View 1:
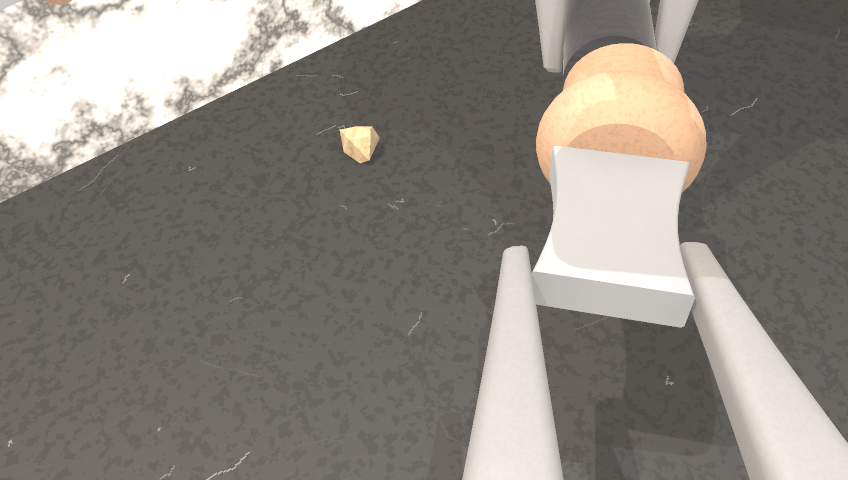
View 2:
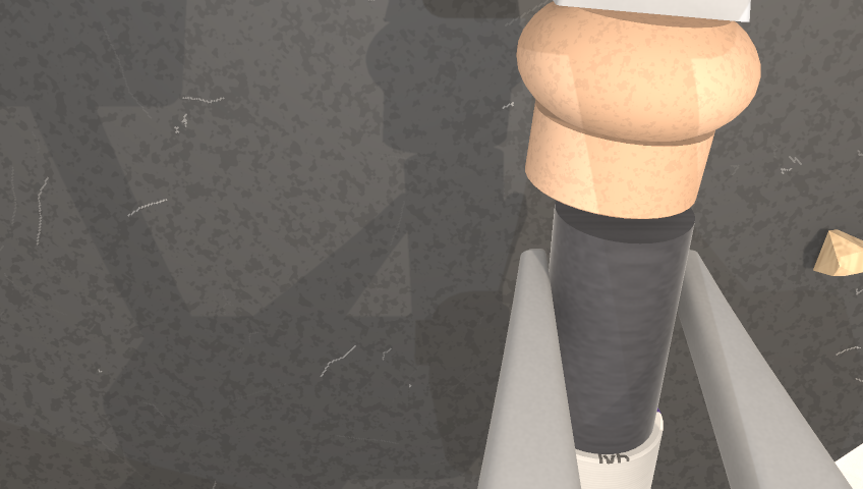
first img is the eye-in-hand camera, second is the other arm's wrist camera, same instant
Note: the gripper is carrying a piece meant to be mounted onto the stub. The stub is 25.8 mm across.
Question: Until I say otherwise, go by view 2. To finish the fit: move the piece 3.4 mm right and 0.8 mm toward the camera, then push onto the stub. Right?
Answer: No. Swing the piece's back end 4 degrees left and 2 degrees toward the camera, pivoting on its leading end. Then make that move, and push it straight on.
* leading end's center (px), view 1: [622, 95]
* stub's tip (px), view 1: [610, 78]
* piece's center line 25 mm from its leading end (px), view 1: [618, 152]
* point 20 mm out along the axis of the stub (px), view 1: [613, 121]
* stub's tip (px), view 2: [623, 209]
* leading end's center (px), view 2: [609, 180]
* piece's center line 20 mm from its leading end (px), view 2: [631, 76]
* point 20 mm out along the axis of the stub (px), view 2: [638, 108]
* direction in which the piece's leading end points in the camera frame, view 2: [-0.08, 0.87, 0.48]
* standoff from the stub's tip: 5.2 mm
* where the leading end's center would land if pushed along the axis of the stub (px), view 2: [605, 205]
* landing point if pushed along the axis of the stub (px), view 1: [621, 84]
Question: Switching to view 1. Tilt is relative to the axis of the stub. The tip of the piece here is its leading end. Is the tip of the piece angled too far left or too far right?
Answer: Too far right
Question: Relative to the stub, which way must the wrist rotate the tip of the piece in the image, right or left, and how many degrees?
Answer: Left, 5 degrees
